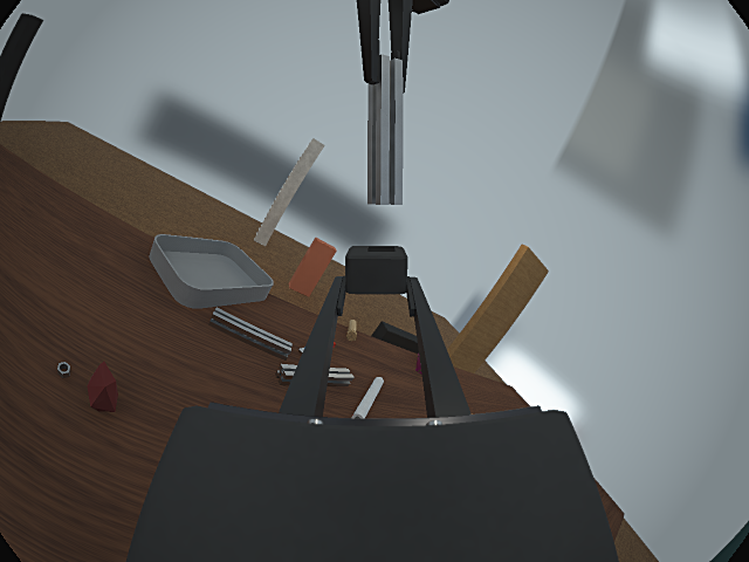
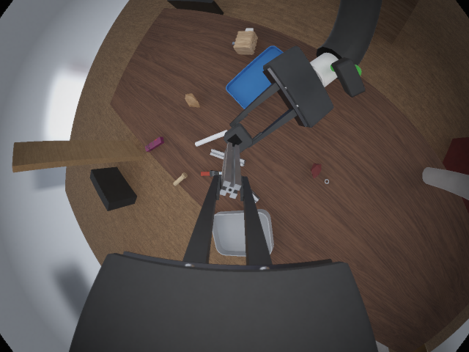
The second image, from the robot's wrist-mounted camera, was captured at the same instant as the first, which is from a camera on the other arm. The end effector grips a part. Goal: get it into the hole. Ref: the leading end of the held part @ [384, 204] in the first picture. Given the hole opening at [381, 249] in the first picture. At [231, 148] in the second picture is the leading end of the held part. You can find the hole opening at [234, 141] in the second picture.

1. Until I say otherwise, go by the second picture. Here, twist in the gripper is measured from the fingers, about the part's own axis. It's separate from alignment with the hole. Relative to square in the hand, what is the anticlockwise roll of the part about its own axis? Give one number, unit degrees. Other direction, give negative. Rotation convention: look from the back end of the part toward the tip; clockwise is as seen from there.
-18
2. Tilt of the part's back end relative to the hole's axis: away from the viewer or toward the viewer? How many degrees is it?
0°
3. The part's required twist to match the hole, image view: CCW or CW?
CW
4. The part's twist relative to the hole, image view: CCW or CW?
CCW
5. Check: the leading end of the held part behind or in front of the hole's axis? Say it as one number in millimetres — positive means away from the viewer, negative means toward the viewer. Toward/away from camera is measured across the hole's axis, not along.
+1.2
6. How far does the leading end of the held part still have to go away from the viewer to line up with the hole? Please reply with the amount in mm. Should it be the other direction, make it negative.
-1.2
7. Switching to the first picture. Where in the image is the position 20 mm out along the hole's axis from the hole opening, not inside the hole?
[382, 215]
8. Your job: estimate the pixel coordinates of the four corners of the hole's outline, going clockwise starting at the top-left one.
[368, 246], [394, 246], [396, 251], [367, 251]
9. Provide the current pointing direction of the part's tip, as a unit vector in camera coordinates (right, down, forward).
[-0.01, 0.95, 0.30]
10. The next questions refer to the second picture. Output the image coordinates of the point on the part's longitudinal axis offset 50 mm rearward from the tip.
[231, 166]
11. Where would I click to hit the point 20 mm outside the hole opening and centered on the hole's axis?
[234, 146]
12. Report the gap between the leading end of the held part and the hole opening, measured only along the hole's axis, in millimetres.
26.4 mm
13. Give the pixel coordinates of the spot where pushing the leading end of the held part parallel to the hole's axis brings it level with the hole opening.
[232, 141]
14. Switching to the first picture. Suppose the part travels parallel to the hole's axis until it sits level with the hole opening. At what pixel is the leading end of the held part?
[384, 247]
